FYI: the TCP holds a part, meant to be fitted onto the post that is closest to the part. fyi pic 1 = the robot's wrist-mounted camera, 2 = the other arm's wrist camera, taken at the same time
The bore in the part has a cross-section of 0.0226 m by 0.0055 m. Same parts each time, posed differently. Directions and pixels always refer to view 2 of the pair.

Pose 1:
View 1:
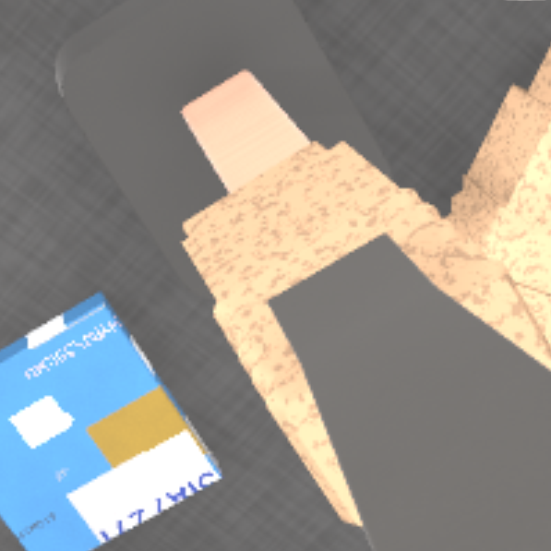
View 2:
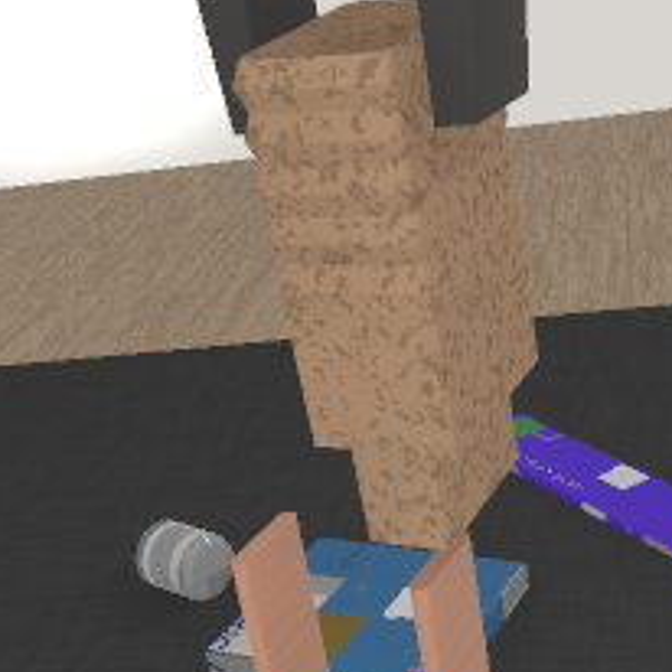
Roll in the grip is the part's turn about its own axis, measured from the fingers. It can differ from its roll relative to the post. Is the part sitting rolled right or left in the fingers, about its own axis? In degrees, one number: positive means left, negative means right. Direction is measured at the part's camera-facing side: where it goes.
0

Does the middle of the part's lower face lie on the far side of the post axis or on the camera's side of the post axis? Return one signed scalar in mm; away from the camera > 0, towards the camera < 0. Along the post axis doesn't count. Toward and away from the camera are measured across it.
+5
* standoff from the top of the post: 10 mm

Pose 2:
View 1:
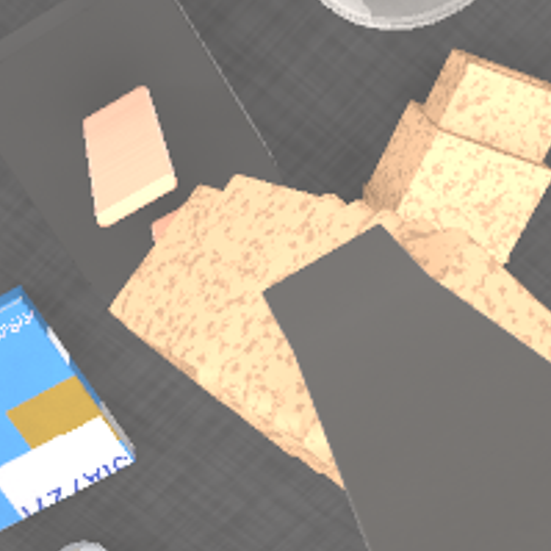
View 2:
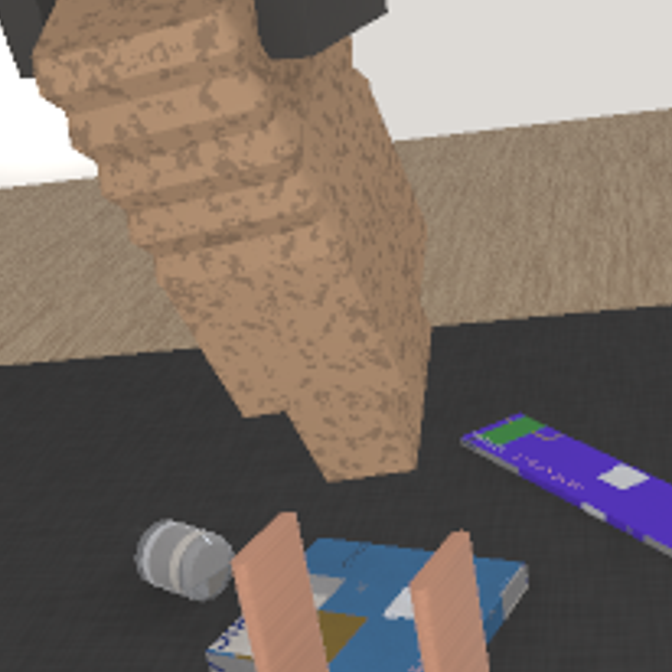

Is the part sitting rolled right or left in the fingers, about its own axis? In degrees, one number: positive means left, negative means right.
-16

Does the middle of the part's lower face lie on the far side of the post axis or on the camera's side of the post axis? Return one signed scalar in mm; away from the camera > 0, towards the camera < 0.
-2
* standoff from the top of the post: 33 mm

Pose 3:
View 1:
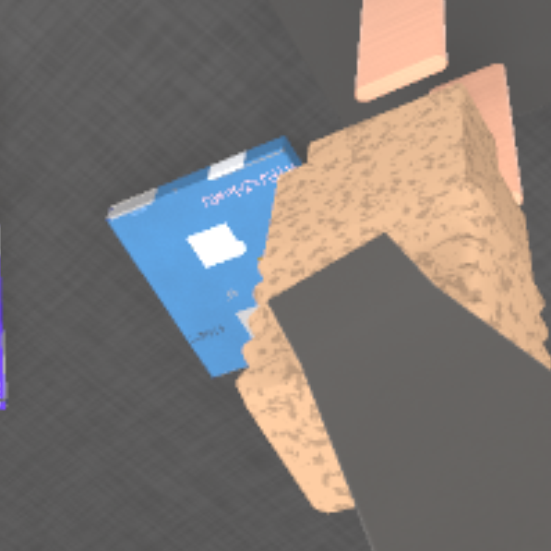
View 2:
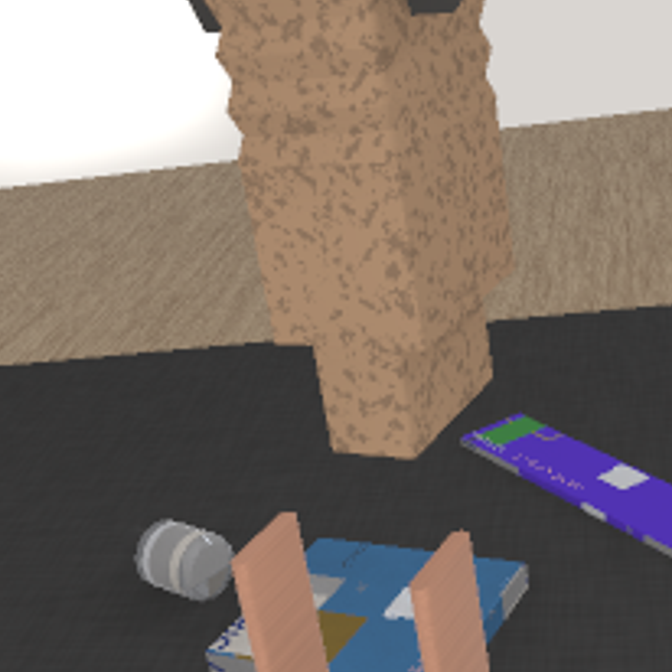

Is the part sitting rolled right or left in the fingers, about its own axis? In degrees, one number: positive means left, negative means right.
0

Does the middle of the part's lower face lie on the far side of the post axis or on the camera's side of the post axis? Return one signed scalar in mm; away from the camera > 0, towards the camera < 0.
0
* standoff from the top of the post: 29 mm

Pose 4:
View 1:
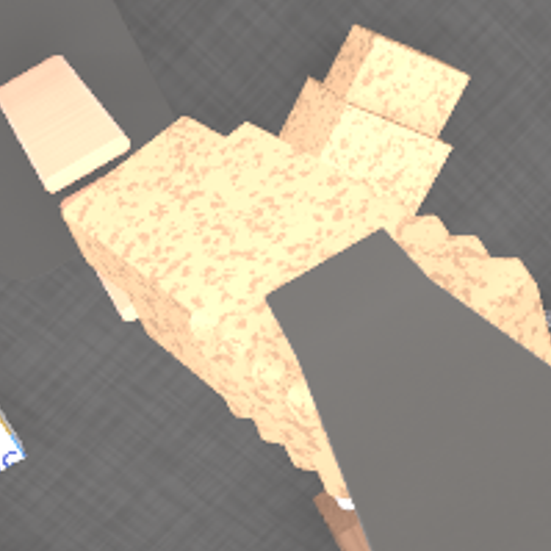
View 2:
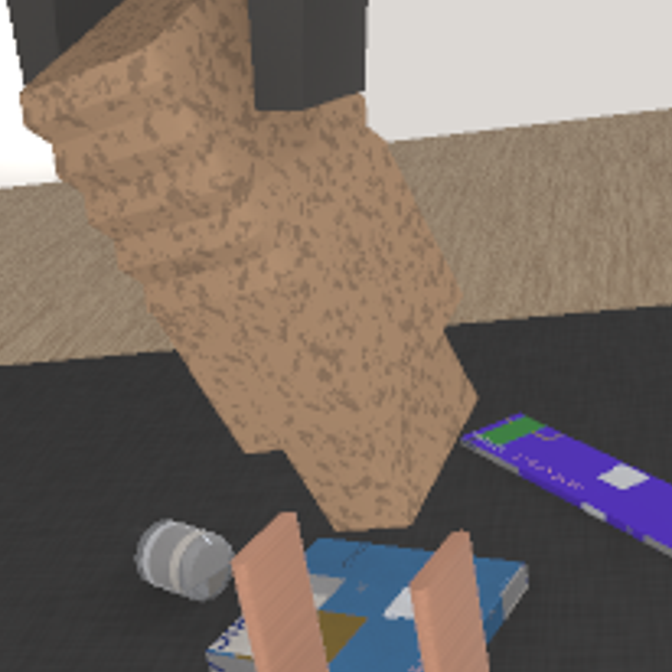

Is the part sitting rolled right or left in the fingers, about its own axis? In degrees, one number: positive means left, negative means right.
+1

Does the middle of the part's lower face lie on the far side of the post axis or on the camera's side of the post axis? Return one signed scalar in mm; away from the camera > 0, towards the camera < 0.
-5
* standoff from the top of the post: 22 mm
